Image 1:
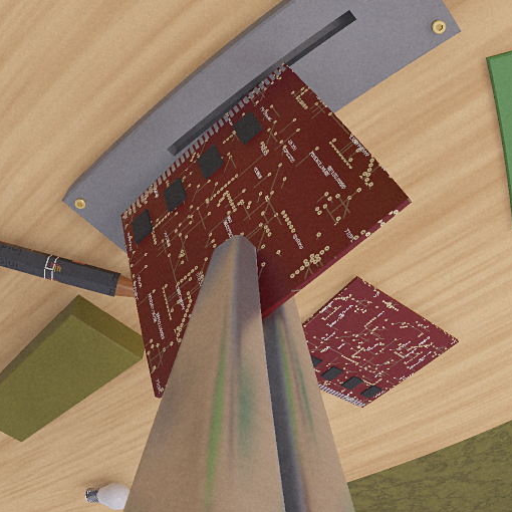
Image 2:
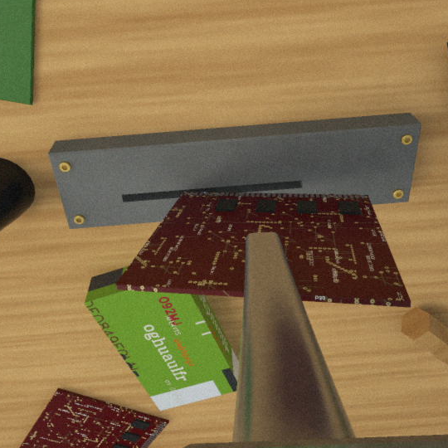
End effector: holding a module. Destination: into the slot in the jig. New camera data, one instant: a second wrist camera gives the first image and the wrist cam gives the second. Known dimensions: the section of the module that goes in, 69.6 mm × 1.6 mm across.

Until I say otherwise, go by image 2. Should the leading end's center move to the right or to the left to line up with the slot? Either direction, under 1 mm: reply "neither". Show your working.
Leading end at (272, 195), slot at (212, 191)
Gap along the axis ≈ 7.4 mm
Pushed straight in, it lands at (269, 184)
Its miss has a component of 57.4 px to the right
Scale that way ≈ 2.53 px/mm
Offset = 57.4 / 2.53 = 22.7 mm
Answer: Left
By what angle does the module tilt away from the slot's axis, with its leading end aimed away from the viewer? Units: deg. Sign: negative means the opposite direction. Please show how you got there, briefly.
If it were straight, the module would be seen about 36° from end-on
It's seen about 20° from end-on
Its back end leans 36 - 20 = 16° toward the viewer, so its leading end points away from the viewer
Answer: 16
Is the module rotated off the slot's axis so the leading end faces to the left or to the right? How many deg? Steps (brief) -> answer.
Leading end at (272, 195)
30 mm back along its center line: (266, 227)
If it were straight, that would be at (286, 248)
The difference has a component of 16.7 px to the left
At about 3.13 px/mm, that's 16.7 / 3.13 = 5.3 mm
Its back end leans asin(5.3 / 30) = 10° that way, so its leading end points to the right
Answer: 10 degrees right
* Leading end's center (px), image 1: (198, 141)
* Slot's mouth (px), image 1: (254, 85)
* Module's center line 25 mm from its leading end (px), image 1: (218, 187)
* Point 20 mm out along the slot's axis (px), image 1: (252, 110)
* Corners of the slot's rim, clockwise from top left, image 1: (166, 149), (349, 9), (356, 19), (174, 156)
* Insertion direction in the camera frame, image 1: [0.03, -0.69, 0.73]
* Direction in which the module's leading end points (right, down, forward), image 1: [-0.29, -0.70, 0.65]
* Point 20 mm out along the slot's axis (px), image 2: (214, 222)
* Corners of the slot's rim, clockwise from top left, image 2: (121, 194), (302, 180), (302, 187), (123, 202)
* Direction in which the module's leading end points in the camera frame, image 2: [0.18, -0.25, 0.95]
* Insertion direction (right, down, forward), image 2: [-0.04, -0.48, 0.88]
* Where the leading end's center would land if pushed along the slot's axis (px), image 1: (201, 131)
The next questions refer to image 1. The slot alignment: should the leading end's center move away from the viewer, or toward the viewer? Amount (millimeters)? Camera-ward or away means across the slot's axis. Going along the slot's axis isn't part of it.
18.5 mm toward
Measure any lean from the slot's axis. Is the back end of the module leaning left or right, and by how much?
Right, 19°
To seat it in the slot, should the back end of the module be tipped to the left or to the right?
left
